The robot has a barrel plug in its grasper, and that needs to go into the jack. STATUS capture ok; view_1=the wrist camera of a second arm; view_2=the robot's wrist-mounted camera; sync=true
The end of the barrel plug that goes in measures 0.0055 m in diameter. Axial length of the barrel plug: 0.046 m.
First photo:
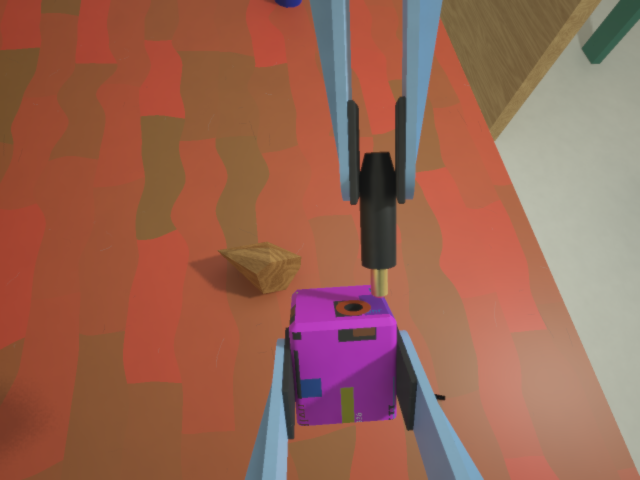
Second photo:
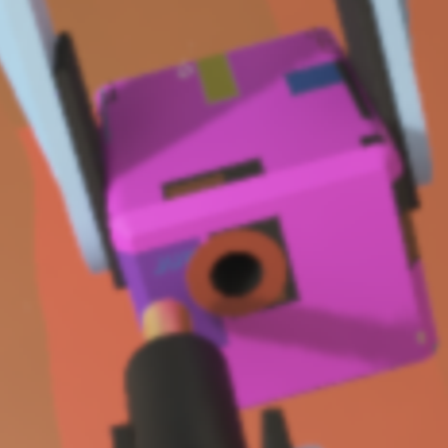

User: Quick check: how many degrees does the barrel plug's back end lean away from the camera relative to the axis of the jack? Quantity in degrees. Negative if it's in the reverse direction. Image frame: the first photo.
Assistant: 0

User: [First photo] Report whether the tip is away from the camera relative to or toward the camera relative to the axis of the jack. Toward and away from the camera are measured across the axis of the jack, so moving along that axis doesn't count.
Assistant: away

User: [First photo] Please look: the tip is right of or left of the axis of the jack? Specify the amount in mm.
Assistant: right, 8.5 mm

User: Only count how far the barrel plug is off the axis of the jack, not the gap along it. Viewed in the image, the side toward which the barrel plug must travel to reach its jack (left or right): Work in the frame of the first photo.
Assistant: Left
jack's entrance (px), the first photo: (353, 307)
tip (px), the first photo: (379, 295)
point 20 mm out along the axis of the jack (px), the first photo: (351, 249)
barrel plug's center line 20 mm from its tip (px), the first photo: (378, 236)
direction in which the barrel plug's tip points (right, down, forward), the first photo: [0.06, 0.96, 0.26]
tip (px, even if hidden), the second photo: (165, 316)
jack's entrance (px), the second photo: (236, 274)
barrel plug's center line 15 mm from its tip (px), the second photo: (180, 401)
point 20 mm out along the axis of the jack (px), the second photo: (264, 382)
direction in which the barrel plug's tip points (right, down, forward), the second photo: [-0.10, -0.39, 0.92]
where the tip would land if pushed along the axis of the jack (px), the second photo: (163, 300)
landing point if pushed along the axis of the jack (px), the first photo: (379, 304)
